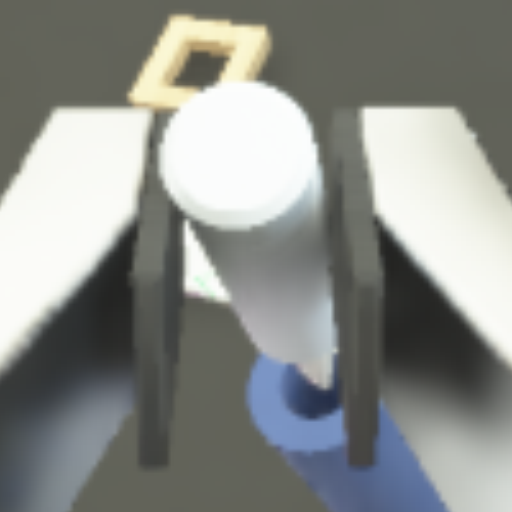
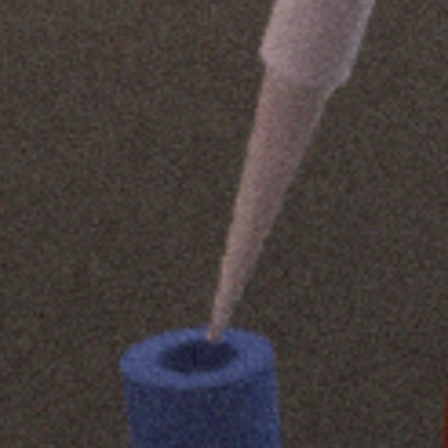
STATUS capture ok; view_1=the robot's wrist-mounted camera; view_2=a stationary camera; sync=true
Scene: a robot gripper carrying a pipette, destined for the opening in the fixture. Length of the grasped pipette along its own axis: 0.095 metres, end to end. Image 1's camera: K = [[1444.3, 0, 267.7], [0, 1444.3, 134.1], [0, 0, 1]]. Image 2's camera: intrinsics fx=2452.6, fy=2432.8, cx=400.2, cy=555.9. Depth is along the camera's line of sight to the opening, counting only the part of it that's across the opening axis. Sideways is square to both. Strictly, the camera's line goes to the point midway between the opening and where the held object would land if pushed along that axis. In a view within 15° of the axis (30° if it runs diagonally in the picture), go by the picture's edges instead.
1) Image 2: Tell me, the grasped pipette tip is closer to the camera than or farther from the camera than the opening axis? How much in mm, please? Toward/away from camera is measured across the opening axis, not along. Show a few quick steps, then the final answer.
Image 2: tip at x=213, y=339, opening at x=197, y=356
Image 1: tip at x=323, y=383, opening at x=318, y=380
Let g be the gap along the axis, d the offset away from image 2's camera, and s the offset to the right in image 2
s ≈ 2.4 mm
In image 2 it looks 2.2 mm out along the axis: 0.92 g + 0.39 d = 2.2
In image 1 it looks 0.4 mm across the axis (right is positive): 0.77 d + 0.64 s = 0.4
Solving: g = 3.0 mm, d = -1.5 mm
Answer: Closer, 1.5 mm

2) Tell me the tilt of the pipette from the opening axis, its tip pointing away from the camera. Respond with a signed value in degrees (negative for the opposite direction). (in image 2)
13

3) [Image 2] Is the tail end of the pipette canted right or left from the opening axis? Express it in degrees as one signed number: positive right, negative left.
20
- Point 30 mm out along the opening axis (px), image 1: x=234, y=271
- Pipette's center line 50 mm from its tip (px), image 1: x=290, y=296
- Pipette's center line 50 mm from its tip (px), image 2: x=320, y=15
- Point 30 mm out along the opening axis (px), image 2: x=176, y=145
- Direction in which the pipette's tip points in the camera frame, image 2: [-0.31, 0.75, 0.59]
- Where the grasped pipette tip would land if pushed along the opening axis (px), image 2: x=215, y=359
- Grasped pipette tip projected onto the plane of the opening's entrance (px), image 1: x=331, y=393
